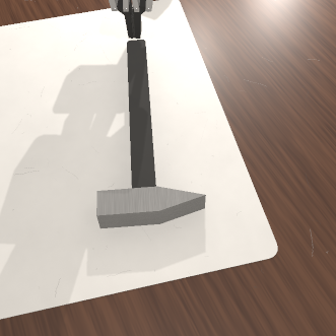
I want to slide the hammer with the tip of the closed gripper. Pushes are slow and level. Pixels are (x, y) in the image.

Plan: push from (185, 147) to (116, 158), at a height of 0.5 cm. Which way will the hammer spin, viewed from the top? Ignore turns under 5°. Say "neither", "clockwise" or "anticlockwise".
anticlockwise
